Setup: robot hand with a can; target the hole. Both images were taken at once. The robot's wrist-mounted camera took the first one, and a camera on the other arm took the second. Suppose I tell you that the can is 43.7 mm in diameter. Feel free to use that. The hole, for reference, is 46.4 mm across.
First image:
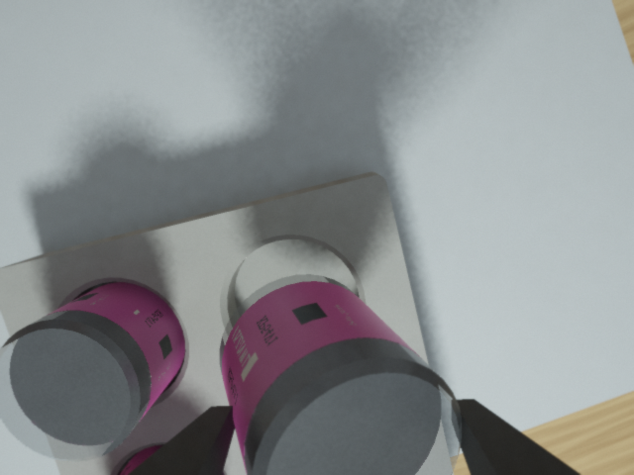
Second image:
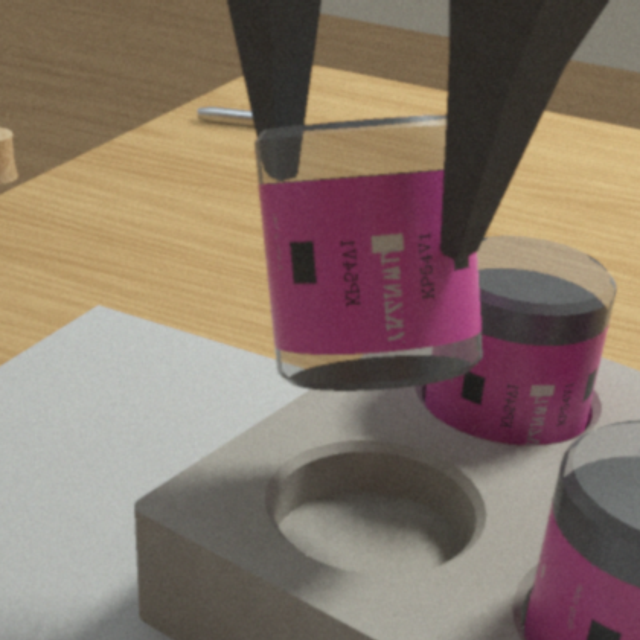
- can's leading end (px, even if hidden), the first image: x=296, y=345
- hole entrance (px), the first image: x=292, y=306
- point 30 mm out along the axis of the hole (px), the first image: x=281, y=338
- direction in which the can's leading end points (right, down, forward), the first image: [-0.31, -0.26, 0.91]
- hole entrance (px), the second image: x=376, y=501
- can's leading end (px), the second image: x=380, y=371
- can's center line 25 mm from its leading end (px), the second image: x=371, y=253
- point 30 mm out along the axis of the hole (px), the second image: x=388, y=388
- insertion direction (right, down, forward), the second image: [-0.09, 0.82, 0.56]
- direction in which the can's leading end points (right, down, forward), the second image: [0.08, 0.96, 0.26]
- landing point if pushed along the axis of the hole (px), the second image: x=368, y=490
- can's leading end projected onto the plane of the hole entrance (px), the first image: x=305, y=310
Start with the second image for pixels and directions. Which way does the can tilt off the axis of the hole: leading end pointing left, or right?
right
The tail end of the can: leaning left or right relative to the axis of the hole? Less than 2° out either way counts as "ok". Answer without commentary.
left
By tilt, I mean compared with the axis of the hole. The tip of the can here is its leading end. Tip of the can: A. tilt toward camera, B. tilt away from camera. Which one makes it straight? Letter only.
B
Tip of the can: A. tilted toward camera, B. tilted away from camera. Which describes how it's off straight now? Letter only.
A
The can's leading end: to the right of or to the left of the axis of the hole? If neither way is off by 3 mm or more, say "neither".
neither
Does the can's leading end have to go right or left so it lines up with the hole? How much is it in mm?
right, 2 mm
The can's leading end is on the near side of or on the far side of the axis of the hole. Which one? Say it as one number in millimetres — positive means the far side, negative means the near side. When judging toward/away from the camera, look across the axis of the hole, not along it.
4
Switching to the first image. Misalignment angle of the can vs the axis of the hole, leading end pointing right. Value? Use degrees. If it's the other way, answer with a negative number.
-22
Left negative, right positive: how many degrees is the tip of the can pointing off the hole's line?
-22°
